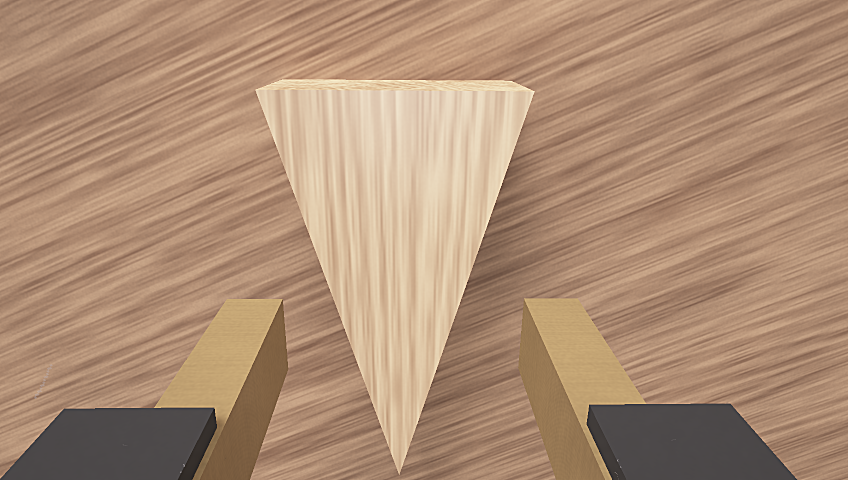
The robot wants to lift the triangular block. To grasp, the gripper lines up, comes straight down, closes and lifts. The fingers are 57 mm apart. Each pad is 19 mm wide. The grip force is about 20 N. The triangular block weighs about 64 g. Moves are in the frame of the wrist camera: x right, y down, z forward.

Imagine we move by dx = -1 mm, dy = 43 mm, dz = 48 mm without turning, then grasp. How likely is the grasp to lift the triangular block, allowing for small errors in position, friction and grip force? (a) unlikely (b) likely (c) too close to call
b
